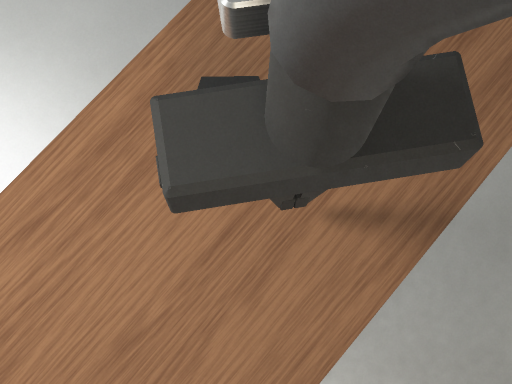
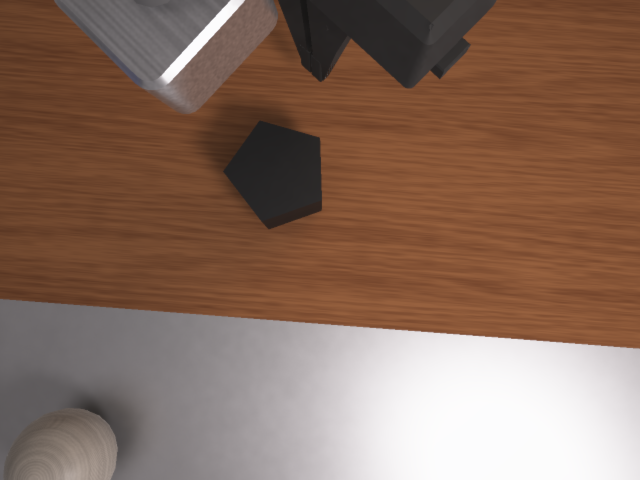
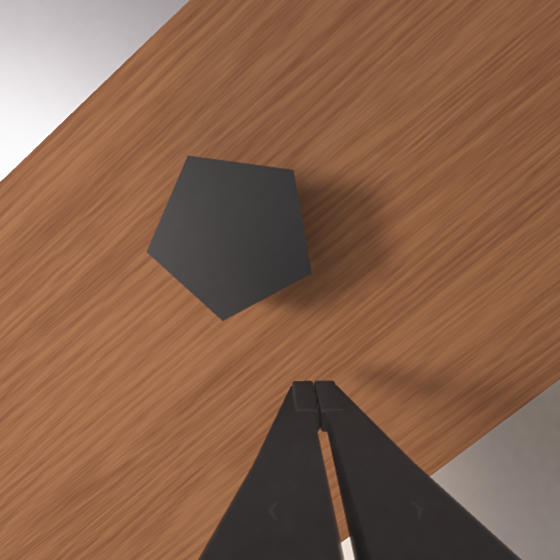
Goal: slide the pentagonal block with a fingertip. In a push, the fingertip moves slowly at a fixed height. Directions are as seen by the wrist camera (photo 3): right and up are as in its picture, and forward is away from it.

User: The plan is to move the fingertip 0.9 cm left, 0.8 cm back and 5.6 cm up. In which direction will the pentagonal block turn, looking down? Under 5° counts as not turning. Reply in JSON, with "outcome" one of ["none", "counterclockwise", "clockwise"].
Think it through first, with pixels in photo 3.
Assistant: The push goes from (313, 389) to (288, 234).
In photo 3, it goes mostly up.
The center of mass is at (238, 235).
The push's line passes right of the center of mass.
Pushing up, right of the center of mass, turns it counterclockwise.
Answer: {"outcome": "counterclockwise"}
